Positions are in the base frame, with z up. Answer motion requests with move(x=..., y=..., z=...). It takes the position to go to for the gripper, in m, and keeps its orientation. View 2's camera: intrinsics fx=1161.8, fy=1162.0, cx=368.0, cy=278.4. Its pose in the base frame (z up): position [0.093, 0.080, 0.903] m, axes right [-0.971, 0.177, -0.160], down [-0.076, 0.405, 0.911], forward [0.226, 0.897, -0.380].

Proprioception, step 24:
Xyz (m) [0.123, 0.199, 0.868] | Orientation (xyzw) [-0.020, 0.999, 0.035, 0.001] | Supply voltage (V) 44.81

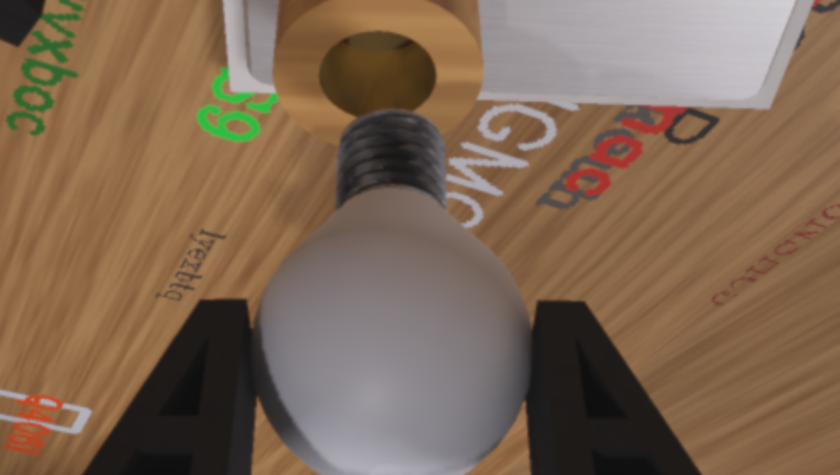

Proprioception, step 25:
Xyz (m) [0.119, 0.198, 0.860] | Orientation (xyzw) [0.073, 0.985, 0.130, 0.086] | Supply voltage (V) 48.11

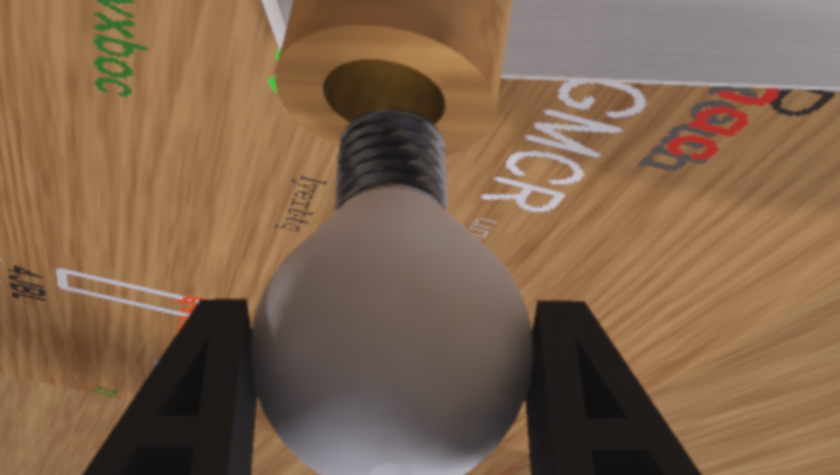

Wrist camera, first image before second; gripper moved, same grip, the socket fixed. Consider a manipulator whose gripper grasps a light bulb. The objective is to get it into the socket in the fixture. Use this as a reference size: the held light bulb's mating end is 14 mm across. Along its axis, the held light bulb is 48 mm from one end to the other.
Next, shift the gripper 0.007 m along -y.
move(x=0.119, y=0.191, z=0.860)
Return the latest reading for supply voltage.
48.11 V
